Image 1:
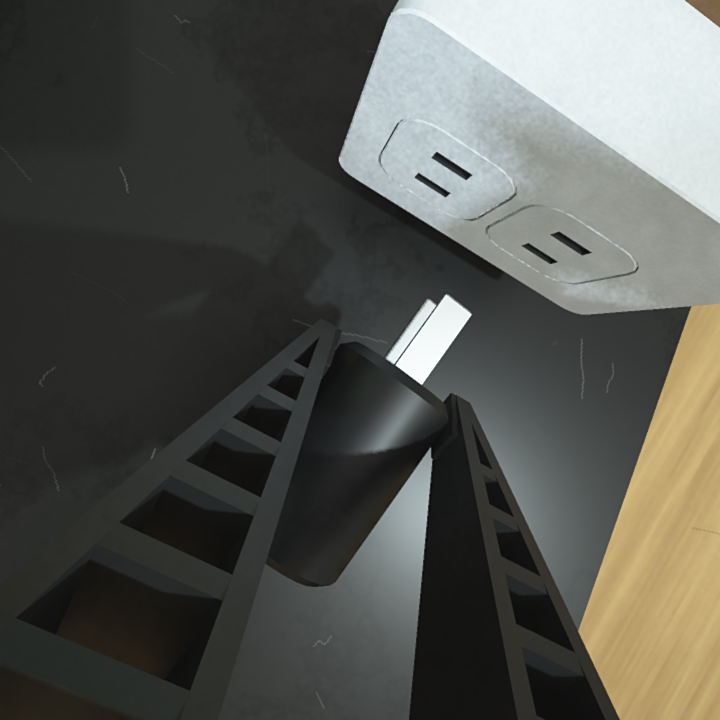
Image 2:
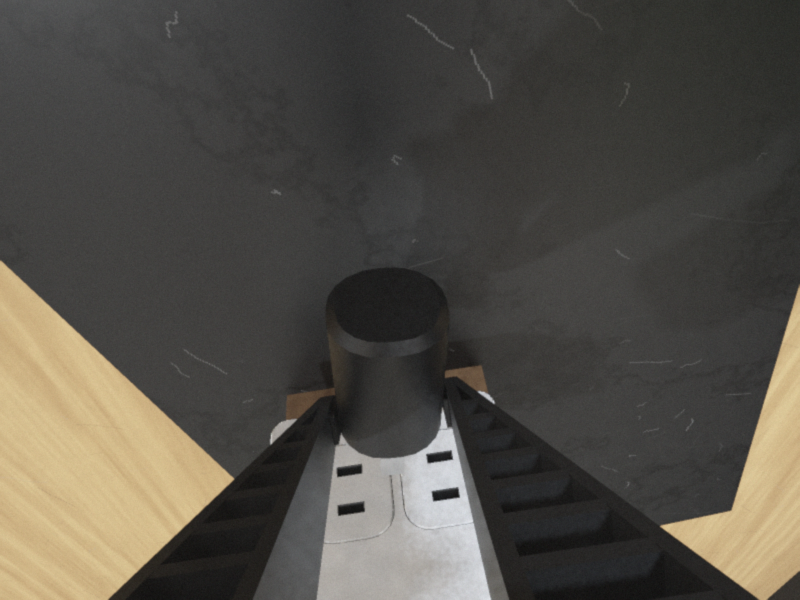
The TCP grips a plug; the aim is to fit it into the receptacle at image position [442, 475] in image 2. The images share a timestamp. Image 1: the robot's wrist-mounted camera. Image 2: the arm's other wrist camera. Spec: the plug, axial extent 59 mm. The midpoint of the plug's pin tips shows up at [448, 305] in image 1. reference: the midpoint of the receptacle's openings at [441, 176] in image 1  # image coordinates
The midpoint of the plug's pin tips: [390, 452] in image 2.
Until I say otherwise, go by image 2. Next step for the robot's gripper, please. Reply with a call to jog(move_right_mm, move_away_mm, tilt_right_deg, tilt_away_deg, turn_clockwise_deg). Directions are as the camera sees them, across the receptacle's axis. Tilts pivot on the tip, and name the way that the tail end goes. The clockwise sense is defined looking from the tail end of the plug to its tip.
jog(13.7, 2.0, -7, 0, 0)

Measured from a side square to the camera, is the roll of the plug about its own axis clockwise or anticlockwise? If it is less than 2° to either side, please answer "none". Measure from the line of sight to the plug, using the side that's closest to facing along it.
Anticlockwise
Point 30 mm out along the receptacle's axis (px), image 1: [371, 302]
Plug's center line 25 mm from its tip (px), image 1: [376, 405]
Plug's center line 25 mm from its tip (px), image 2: [389, 399]
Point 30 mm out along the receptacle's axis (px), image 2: [435, 422]
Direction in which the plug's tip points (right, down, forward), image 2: [0.00, 0.71, 0.70]
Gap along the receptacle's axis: 22.9 mm
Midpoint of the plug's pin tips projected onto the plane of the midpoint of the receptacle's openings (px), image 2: [400, 490]
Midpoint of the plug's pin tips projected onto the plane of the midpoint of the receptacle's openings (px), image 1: [501, 207]

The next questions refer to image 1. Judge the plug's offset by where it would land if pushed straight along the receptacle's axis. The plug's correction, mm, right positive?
-13.9 mm

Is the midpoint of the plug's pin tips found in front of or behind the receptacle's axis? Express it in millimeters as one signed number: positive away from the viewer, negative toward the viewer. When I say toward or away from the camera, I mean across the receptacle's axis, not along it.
-0.2

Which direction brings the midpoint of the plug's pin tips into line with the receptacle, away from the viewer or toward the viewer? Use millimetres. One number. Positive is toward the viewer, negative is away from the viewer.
-0.2

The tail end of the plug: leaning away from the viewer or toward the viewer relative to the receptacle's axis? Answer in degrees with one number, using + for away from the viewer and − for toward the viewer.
-1

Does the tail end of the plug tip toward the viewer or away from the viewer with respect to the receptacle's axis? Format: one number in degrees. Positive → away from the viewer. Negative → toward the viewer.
-1
